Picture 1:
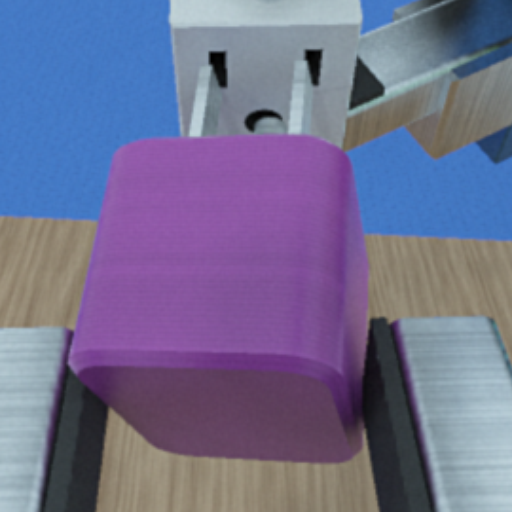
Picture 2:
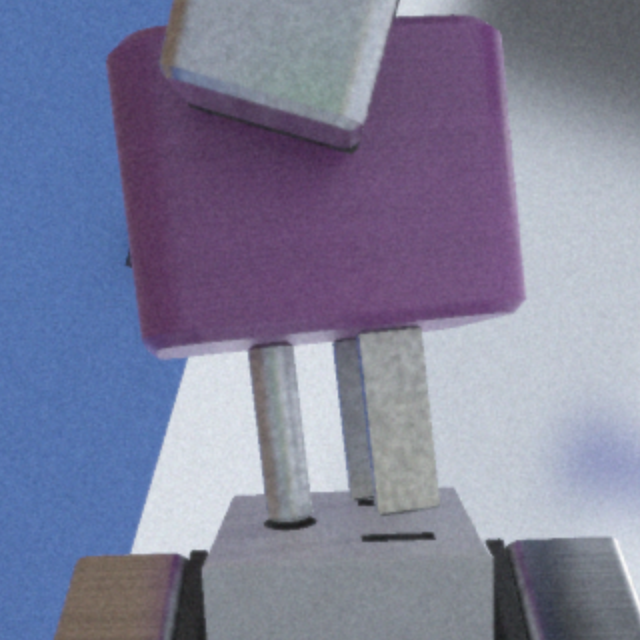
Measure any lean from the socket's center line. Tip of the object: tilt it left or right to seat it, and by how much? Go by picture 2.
Left by 4°
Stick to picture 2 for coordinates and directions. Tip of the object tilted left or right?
Right
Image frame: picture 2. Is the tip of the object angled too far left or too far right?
Too far right
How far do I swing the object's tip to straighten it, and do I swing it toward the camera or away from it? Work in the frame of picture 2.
8°, away from the camera
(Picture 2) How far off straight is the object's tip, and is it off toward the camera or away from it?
8°, toward the camera
